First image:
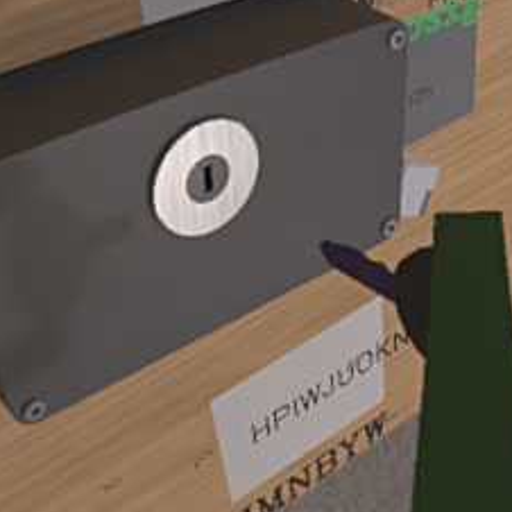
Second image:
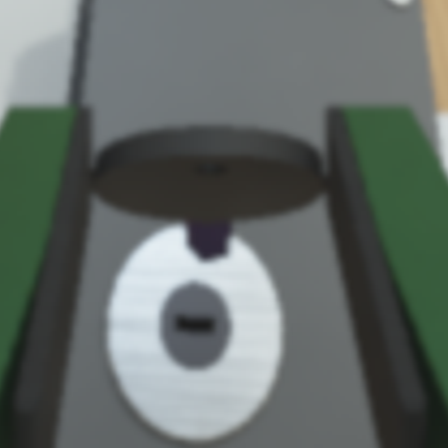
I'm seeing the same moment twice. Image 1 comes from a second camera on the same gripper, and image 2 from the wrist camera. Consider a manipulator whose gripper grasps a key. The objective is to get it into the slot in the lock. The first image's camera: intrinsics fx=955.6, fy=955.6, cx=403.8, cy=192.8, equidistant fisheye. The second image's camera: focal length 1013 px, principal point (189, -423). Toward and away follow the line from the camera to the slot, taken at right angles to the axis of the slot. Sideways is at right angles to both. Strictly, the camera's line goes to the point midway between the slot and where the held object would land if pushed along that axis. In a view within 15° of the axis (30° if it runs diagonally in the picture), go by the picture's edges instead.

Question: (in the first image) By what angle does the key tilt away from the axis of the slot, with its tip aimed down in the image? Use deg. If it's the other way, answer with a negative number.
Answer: 3
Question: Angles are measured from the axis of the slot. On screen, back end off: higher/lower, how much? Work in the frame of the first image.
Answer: Higher, 3°
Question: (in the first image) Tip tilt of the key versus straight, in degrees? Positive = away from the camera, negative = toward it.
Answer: +5°
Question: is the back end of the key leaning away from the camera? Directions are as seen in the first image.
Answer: no
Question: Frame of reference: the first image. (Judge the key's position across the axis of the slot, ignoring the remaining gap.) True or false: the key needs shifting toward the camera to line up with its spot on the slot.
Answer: False
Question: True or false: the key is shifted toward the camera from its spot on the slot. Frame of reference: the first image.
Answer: True
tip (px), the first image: (323, 245)
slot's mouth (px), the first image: (208, 179)
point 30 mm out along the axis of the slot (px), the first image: (286, 234)
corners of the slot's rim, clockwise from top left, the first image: (202, 167), (211, 164), (213, 190), (205, 193)
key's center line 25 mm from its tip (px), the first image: (406, 292)
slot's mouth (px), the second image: (195, 324)
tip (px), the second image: (205, 254)
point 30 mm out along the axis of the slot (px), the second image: (215, 282)
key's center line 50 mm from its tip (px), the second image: (210, 140)
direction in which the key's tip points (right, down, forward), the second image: [0.00, 0.72, 0.70]
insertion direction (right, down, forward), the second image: [-0.10, 0.72, 0.69]
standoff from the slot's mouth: 41.5 mm
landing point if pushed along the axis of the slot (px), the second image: (179, 317)
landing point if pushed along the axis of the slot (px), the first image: (210, 167)
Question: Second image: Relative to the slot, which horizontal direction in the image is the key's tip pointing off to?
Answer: Right
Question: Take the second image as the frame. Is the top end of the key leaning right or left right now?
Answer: Left
